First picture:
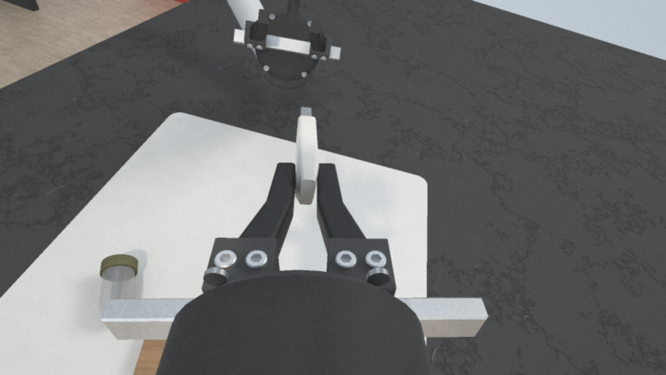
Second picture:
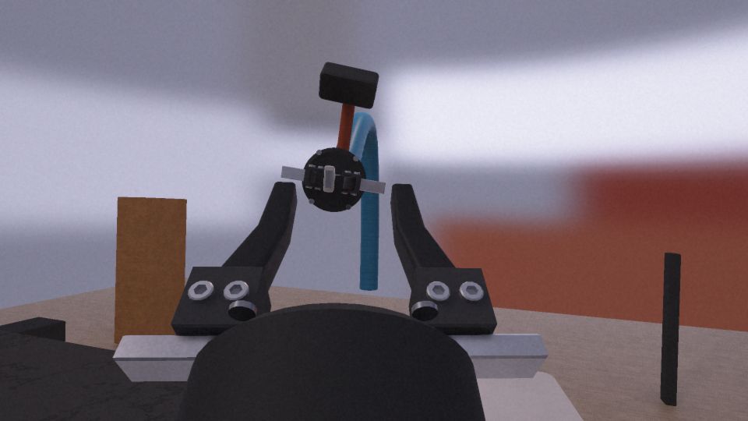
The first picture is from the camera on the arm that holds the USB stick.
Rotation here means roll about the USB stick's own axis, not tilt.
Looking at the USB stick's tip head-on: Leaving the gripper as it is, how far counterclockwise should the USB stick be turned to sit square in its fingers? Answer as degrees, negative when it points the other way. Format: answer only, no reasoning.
-6
